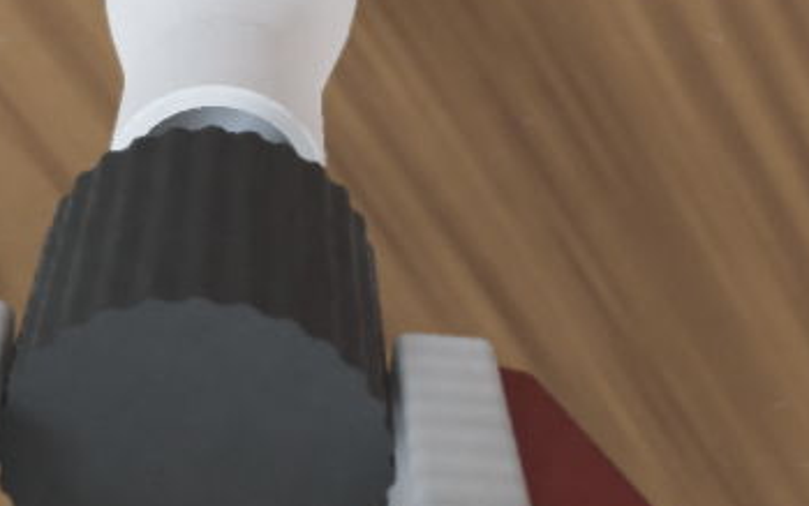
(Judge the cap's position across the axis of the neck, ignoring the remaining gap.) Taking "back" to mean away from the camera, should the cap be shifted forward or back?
back
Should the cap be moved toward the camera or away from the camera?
away from the camera
